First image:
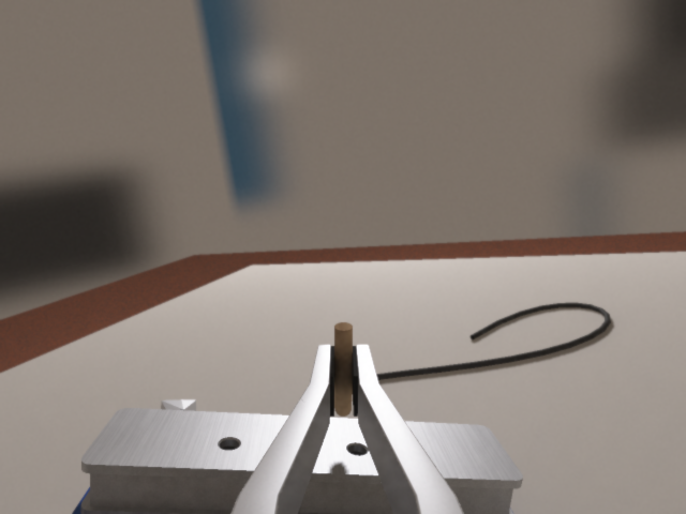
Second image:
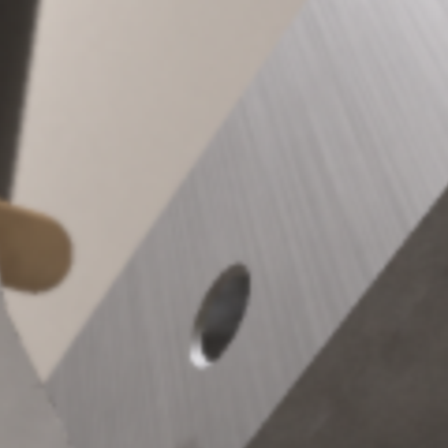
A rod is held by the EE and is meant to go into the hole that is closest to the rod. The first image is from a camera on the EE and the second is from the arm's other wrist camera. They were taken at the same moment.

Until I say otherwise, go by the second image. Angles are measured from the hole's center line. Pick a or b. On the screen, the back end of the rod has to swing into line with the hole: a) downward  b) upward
b
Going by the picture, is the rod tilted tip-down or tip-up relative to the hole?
tip-up
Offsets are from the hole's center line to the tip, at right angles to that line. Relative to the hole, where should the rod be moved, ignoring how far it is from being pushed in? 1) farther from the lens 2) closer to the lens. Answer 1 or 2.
2
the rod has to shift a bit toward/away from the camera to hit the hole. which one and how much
toward, 9.4 mm
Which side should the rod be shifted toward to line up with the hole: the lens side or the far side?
the lens side
